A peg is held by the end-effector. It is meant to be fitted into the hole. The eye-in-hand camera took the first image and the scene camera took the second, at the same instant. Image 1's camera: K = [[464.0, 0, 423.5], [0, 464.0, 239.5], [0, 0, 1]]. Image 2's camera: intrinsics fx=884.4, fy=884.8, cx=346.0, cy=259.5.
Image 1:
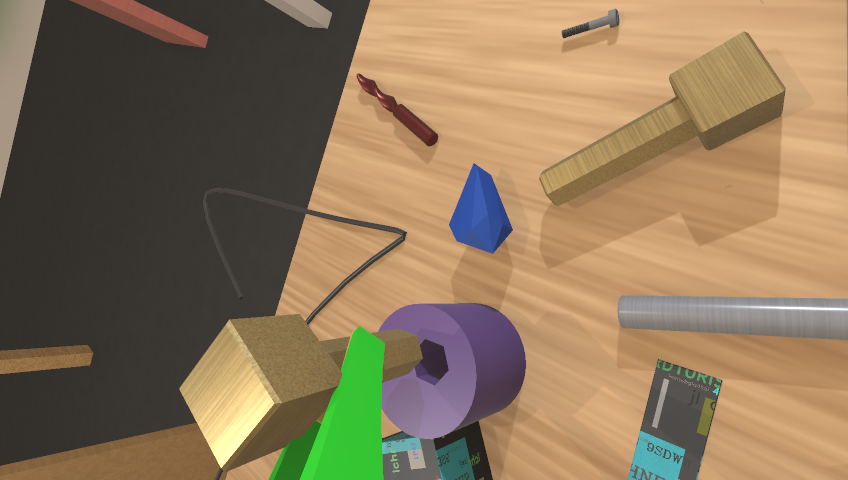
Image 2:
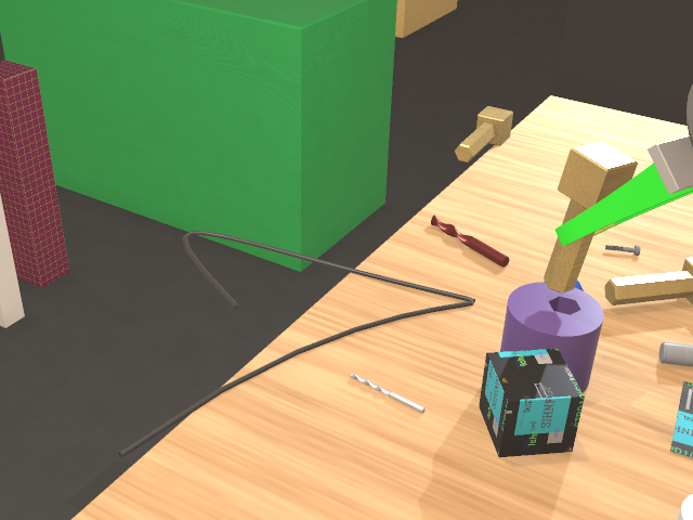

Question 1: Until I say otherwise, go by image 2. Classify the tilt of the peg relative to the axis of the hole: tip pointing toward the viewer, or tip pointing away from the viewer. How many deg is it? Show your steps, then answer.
If it were straight, the peg would be seen about 58° from end-on
It's seen about 58° from end-on
Its back end leans 58 - 58 = 0°
Answer: 0 degrees

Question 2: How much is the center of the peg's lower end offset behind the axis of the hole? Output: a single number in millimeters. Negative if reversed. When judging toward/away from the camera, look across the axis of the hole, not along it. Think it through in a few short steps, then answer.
Image 2: tip at (557, 285), hole at (564, 305)
Image 1: tip at (404, 350), hole at (429, 361)
Let g be the gap along the axis, d the offset away from image 2's camera, and s the offset to the right in image 2
s ≈ -6.2 mm
In image 2 it looks 11.3 mm out along the axis: 0.84 g + 0.55 d = 11.3
In image 1 it looks -6.4 mm across the axis (down is positive): -0.93 d + 0.38 s = -6.4
Solving: g = 10.6 mm, d = 4.3 mm
Answer: 4.3

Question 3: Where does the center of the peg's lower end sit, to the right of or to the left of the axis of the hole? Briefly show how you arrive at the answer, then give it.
Tip at (557, 285), hole at (564, 305)
Gap along the axis ≈ 10.6 mm
Pushed straight in, it lands at (555, 299)
Its miss has a component of 10.5 px to the left
Scale that way ≈ 1.69 px/mm
Offset = 10.5 / 1.69 = 6.2 mm
Answer: left

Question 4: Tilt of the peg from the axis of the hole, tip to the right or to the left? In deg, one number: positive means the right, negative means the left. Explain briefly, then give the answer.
Tip at (557, 285)
50 mm back along its center line: (582, 215)
If it were straight, that would be at (571, 212)
The difference has a component of 11.9 px to the right
At about 1.79 px/mm, that's 11.9 / 1.79 = 6.6 mm
Its back end leans asin(6.6 / 50) = 8° that way, so its tip points to the left
Answer: -8

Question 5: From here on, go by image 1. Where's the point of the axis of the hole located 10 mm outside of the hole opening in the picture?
(416, 364)

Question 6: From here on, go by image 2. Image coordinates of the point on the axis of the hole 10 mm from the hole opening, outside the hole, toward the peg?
(567, 291)

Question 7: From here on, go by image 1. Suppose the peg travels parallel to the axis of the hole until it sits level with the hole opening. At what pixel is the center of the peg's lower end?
(419, 348)

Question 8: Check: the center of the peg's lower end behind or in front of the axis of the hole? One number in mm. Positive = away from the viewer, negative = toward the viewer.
4.3
